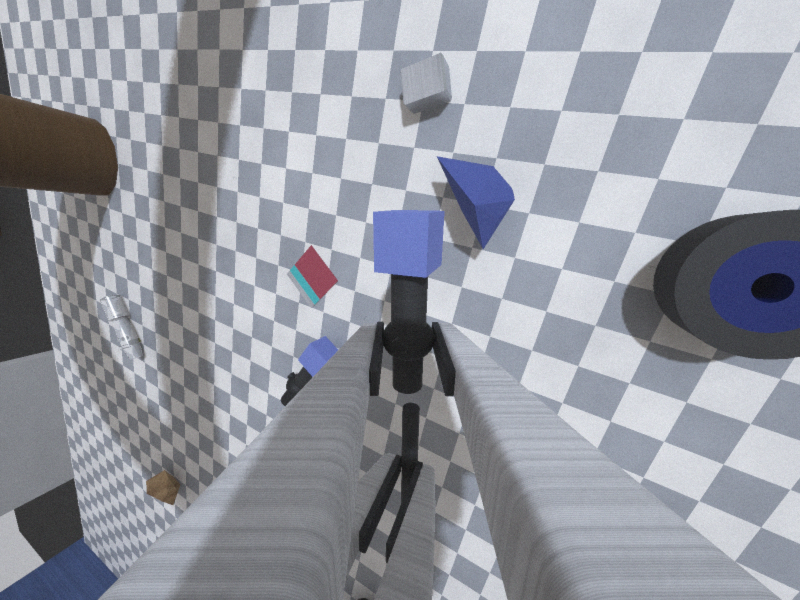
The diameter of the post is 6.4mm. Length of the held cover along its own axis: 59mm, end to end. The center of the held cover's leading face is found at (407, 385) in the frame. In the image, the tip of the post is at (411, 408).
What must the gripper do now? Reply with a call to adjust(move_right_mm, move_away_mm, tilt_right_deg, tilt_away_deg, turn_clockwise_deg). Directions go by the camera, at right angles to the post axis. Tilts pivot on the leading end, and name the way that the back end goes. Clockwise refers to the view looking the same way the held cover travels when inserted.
adjust(1.5, 0.1, 0, 0, 0)

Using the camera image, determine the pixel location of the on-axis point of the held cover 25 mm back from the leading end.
(408, 320)

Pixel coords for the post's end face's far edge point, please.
(411, 402)

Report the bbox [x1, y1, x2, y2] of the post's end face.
[402, 402, 419, 414]

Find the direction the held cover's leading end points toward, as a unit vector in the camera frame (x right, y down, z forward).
[-0.01, 0.95, 0.33]

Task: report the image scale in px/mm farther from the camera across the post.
1.8

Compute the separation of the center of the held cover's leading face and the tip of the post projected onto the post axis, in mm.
10

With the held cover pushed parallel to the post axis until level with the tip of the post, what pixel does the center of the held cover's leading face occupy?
(406, 408)

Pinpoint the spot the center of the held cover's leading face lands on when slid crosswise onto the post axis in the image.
(411, 385)
